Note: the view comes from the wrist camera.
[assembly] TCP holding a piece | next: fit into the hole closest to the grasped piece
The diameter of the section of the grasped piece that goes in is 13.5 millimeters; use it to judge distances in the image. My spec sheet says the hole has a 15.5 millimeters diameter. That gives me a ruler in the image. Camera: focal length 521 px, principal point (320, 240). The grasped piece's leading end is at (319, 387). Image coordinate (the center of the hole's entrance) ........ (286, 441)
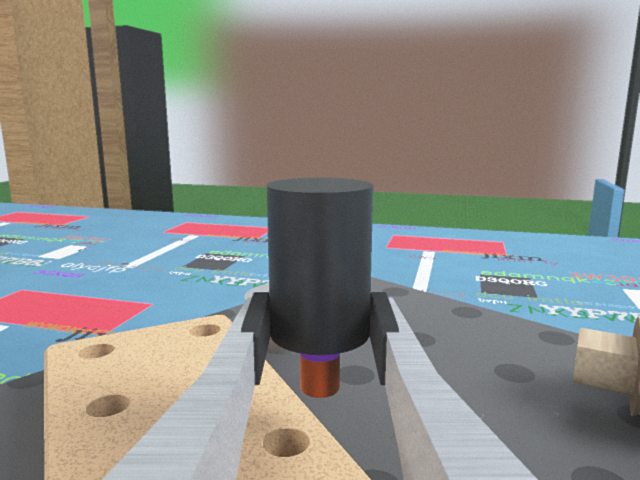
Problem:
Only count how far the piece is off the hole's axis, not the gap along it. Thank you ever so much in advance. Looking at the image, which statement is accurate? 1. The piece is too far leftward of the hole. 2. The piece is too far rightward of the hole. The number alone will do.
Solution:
2
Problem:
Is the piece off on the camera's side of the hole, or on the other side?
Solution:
the other side
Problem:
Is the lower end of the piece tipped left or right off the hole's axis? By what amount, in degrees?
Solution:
0.0°
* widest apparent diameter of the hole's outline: 46 px
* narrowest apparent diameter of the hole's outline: 28 px
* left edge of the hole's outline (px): (263, 442)
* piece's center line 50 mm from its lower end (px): (319, 245)
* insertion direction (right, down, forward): [0.00, 0.97, 0.24]
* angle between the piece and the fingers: 90.0°
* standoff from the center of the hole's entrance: 15.9 mm
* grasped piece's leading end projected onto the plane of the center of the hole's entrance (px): (319, 428)
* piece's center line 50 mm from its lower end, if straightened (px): (319, 245)
